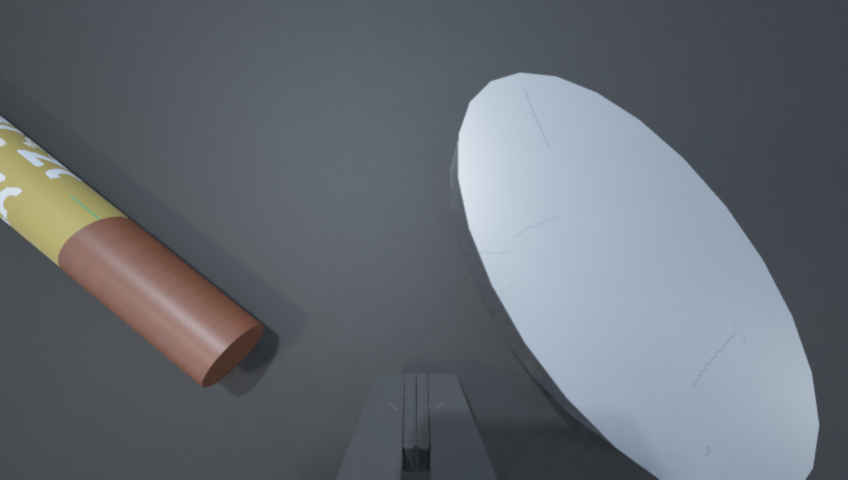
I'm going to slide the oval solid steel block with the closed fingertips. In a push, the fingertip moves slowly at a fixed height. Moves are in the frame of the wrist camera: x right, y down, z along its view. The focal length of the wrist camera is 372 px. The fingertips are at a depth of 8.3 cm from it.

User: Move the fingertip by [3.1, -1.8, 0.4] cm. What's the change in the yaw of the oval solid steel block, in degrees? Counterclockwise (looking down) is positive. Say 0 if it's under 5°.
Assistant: 0
